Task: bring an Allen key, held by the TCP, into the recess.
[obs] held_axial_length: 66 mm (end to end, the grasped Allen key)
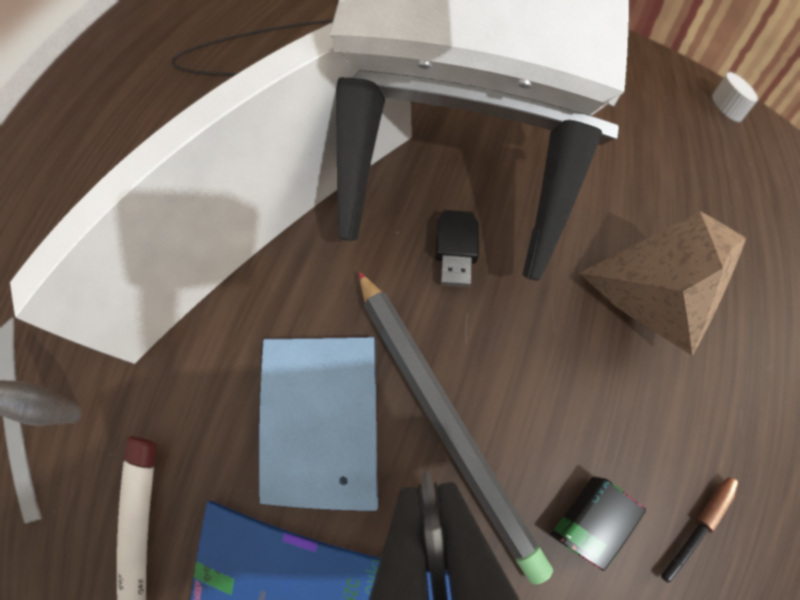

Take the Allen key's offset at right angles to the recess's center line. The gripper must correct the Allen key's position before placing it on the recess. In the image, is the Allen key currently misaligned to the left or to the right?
To the right

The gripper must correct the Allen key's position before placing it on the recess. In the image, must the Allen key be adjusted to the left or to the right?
To the left

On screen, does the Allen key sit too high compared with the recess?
Yes

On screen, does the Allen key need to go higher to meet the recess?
No

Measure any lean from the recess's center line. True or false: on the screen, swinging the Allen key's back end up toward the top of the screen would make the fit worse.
False
